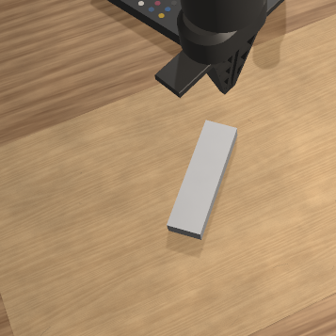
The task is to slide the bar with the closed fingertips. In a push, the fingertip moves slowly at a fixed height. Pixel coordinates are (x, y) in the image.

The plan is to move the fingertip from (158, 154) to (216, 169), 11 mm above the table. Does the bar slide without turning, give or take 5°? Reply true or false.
false
